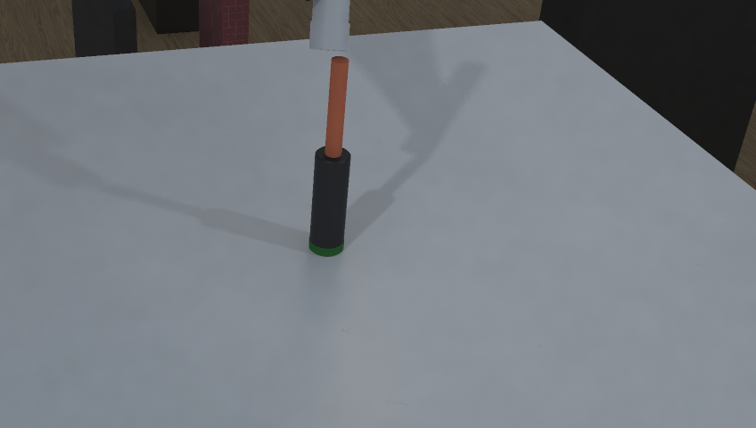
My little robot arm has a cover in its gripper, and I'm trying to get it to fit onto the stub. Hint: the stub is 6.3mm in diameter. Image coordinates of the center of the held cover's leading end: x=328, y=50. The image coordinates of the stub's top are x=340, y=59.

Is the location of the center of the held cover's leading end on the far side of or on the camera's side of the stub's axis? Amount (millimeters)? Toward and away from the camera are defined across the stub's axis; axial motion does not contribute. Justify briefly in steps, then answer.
Bottom at x=328, y=50, stub at x=340, y=59
Gap along the axis ≈ 2.9 mm
Pushed straight on, it lands at x=328, y=57
Its miss has a component of 1.1 px away from the camera
Scale that way ≈ 1.18 px/mm
Offset = 1.1 / 1.18 = 0.9 mm
Answer: far side, 0.9 mm
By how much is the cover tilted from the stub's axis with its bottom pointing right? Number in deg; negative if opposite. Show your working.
Bottom at x=328, y=50
10 mm back along its center line: x=330, y=21
If it were straight, that would be at x=330, y=23
The difference has a component of 0.4 px left
At about 2.85 px/mm, that's 0.4 / 2.85 = 0.1 mm
Its upper end leans asin(0.1 / 10) = 1° that way, so its bottom points right
Answer: 1
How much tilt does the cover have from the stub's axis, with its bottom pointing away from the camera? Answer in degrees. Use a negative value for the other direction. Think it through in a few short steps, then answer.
If it were straight, the cover would be seen about 66° from end-on
It's seen about 90° from end-on
Its upper end leans 90 - 66 = 24° away from the camera, so its bottom points towards the camera
Answer: -24
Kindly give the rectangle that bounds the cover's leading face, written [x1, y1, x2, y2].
[309, 48, 348, 51]
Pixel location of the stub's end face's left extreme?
x=331, y=59
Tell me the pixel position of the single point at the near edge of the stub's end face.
x=339, y=63
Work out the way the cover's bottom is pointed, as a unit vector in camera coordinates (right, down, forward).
[-0.06, 0.99, 0.14]
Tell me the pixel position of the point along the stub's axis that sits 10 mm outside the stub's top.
x=342, y=33
